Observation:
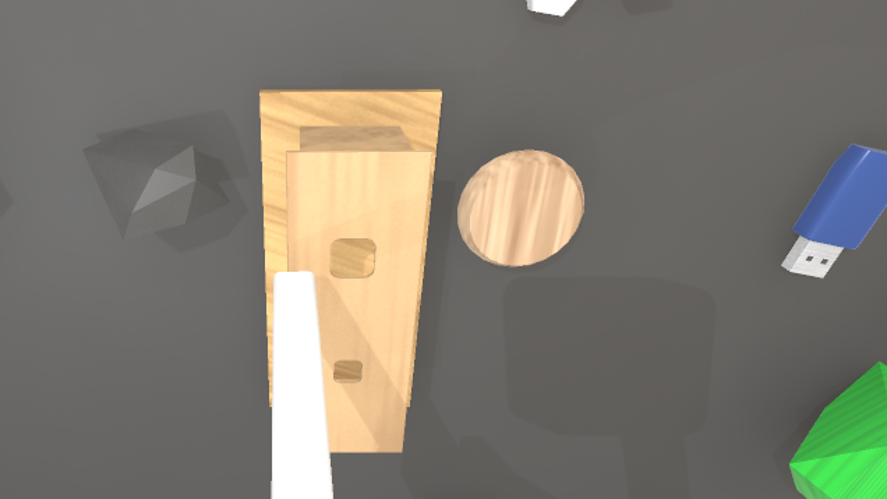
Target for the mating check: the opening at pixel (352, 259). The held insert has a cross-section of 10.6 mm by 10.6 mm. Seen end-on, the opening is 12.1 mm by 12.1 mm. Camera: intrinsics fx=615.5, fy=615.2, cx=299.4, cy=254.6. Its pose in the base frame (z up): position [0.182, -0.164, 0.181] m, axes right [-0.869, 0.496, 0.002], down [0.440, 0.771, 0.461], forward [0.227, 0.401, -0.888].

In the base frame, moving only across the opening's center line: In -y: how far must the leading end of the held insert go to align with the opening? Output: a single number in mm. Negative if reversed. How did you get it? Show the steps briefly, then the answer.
Move right ≈ 15.9 mm, along [-0.91, 0.42, 0.00]
Move away from the camera ≈ -1.6 mm, along [0.42, 0.91, 0.00]
y: 15.9 × 0.42 + -1.6 × 0.91 = 5.2 mm
So: -5.2
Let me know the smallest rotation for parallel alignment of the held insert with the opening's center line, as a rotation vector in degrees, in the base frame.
[8, -2, 0]
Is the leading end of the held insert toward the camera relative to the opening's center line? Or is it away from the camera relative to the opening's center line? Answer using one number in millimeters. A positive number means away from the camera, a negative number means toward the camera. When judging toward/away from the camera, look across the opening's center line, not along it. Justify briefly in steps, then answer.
Tip at (294, 286), opening at (352, 259)
Gap along the axis ≈ 9.7 mm
Pushed straight in, it lands at (294, 268)
Its miss has a component of 5.2 px away from the camera
Scale that way ≈ 3.26 px/mm
Offset = 5.2 / 3.26 = 1.6 mm
So: 1.6
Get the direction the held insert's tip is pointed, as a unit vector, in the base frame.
[-0.04, -0.13, -0.99]
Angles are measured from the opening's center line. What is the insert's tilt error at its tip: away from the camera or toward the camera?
The tip is off by 8° toward the camera.
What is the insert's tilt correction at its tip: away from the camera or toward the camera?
The tip needs 8° away from the camera.
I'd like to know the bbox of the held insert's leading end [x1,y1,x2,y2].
[275, 271, 313, 301]
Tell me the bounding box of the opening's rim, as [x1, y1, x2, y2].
[329, 239, 376, 278]
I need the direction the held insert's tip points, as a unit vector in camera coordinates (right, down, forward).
[-0.03, -0.58, 0.82]
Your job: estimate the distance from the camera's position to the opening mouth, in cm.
16.6 cm
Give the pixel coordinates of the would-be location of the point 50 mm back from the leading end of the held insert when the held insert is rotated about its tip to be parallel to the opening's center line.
(292, 423)
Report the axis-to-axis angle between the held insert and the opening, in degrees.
8 degrees
